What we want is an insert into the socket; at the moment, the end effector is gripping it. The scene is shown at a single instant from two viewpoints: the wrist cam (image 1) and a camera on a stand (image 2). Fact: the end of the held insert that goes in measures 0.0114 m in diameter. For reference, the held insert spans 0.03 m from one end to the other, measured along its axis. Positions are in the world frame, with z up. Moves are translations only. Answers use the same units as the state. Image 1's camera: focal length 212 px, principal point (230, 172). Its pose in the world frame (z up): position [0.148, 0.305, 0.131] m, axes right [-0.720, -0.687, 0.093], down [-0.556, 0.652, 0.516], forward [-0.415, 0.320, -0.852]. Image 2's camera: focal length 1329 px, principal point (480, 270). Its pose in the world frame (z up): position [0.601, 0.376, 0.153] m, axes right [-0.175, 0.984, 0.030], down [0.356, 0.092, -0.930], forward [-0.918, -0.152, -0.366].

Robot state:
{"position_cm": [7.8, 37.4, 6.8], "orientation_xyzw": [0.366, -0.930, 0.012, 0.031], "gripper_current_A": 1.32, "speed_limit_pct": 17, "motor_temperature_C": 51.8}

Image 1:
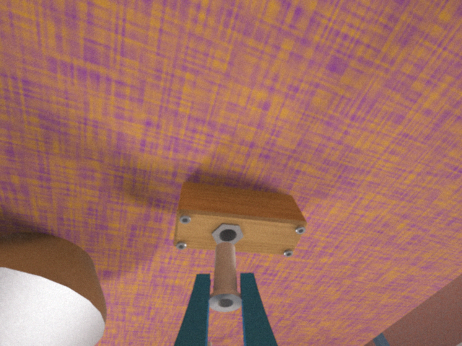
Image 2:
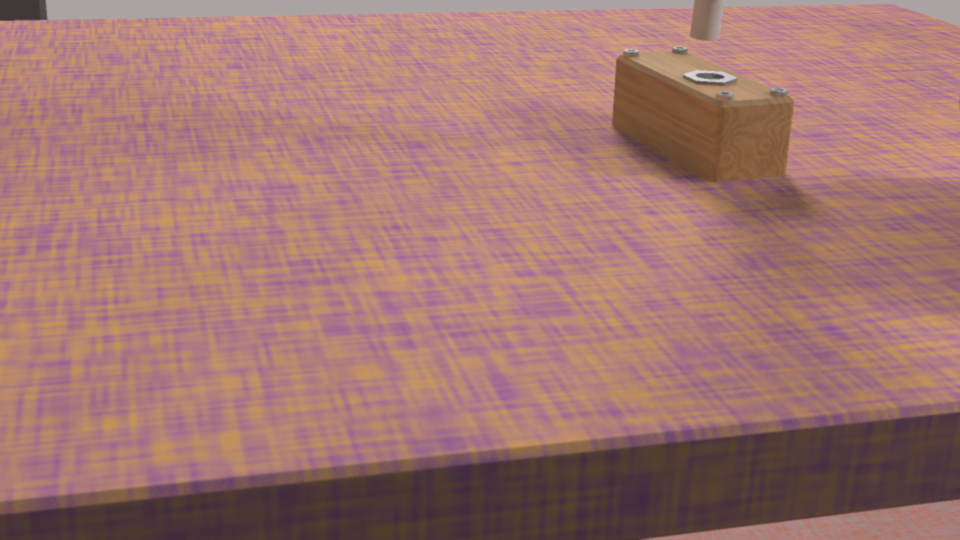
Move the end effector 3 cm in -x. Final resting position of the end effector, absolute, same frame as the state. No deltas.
[4.8, 37.4, 6.8]
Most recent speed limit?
17%
